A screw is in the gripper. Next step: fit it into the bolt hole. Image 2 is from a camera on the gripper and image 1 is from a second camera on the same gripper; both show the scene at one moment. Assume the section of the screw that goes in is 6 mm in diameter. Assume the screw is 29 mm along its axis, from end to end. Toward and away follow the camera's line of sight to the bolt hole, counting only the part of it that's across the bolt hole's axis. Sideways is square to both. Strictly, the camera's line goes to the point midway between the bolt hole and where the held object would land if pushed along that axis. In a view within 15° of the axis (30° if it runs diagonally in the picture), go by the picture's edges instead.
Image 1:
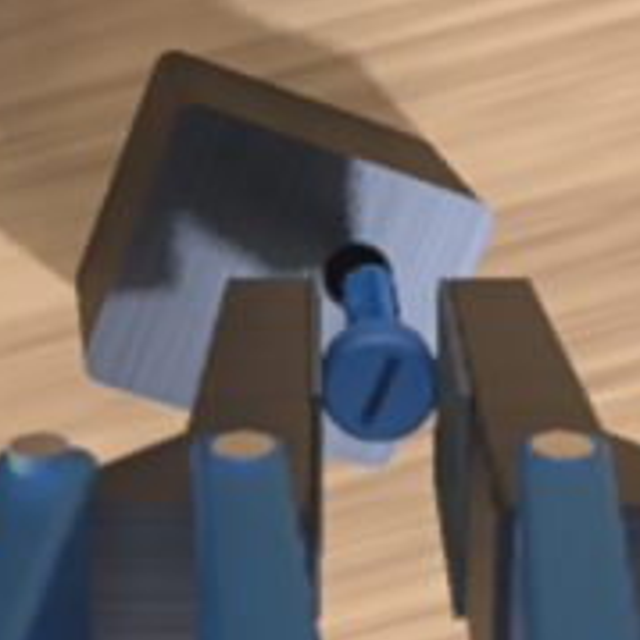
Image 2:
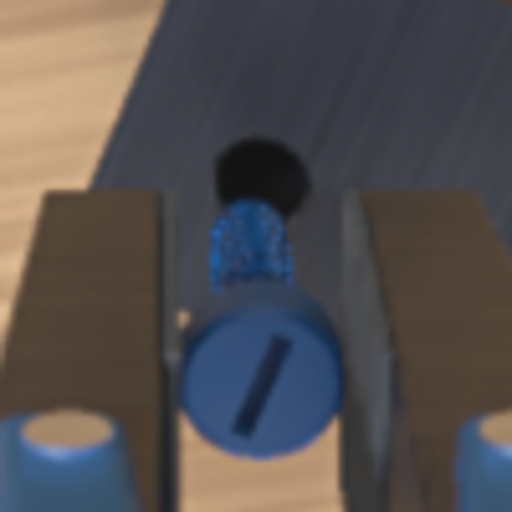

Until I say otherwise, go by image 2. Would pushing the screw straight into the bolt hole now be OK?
No. Tilt the screw's rear end 7.6 deg left and 3.7 deg to the far side, pivoting on its leading end. Move the screw 1.0 mm to the near side. Then guide it straight in.
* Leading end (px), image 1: (369, 289)
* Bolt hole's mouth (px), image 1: (357, 276)
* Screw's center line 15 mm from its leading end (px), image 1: (374, 338)
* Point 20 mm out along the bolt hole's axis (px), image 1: (389, 333)
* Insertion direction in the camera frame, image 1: [-0.14, -0.32, 0.94]
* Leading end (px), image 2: (247, 236)
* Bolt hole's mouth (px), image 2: (259, 185)
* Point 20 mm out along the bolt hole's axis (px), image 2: (229, 281)
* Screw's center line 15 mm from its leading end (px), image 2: (254, 307)
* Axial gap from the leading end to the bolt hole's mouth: 8.3 mm
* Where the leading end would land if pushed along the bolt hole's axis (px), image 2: (259, 198)
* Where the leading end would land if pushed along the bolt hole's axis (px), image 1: (357, 267)
